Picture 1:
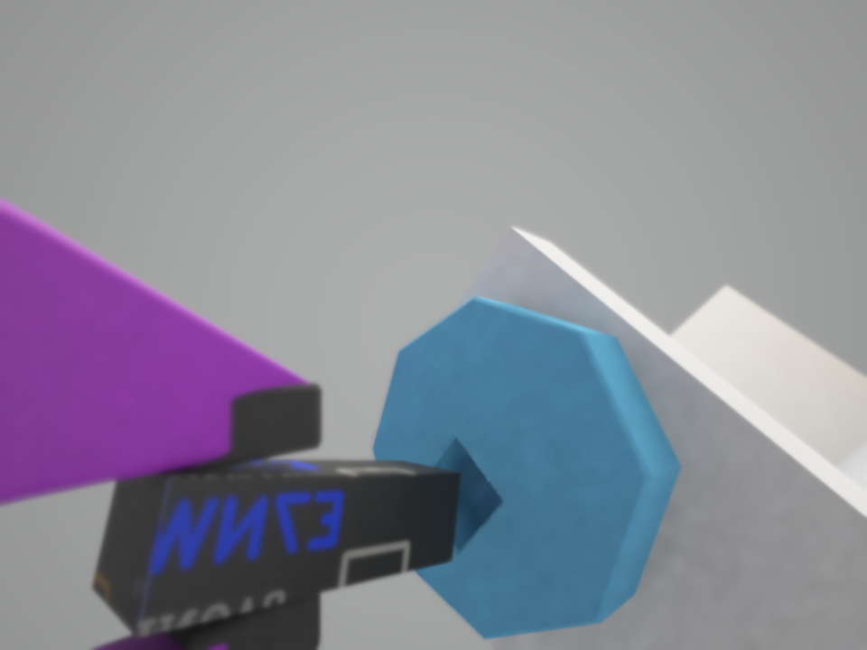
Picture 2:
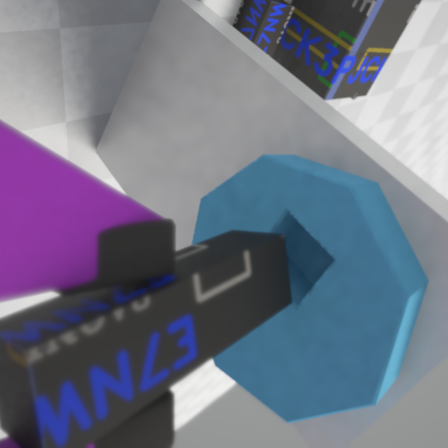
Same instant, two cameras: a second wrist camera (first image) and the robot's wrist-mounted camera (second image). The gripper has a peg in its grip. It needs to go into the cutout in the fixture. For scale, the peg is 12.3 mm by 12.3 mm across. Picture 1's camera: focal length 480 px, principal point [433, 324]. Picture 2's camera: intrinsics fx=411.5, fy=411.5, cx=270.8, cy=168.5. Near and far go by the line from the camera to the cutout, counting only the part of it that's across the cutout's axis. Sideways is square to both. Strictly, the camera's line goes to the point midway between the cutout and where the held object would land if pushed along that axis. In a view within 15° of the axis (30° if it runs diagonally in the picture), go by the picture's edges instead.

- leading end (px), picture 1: [425, 507]
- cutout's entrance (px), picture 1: [455, 493]
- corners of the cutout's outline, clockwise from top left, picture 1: [454, 437], [501, 501], [456, 552], [416, 487]
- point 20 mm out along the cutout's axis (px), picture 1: [360, 517]
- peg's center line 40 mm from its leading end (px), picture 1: [139, 535]
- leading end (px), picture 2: [261, 264]
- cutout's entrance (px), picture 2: [291, 258]
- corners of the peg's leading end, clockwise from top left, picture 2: [232, 229], [284, 233], [292, 303], [240, 292]
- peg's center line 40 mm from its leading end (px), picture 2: [22, 388]
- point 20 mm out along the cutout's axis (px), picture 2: [221, 283]
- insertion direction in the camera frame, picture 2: [0.59, -0.02, 0.81]
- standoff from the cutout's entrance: 8.4 mm
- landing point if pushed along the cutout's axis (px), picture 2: [286, 256]
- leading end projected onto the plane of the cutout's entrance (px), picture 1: [460, 498]
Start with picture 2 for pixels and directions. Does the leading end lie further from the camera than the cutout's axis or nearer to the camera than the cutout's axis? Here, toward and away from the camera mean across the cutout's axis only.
further
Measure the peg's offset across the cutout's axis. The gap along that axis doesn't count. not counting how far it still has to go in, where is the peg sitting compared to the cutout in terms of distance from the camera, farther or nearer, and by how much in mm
farther, 0.8 mm
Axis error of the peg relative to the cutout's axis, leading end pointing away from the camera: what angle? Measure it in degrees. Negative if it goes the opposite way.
-5
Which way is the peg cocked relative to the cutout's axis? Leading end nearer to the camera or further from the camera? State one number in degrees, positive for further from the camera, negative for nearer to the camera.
-5
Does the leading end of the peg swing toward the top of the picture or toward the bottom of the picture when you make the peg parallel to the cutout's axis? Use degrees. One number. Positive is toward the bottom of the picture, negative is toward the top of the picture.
6
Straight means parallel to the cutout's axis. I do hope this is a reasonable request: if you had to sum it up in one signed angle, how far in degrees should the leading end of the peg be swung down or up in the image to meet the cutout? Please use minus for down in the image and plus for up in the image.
-6°
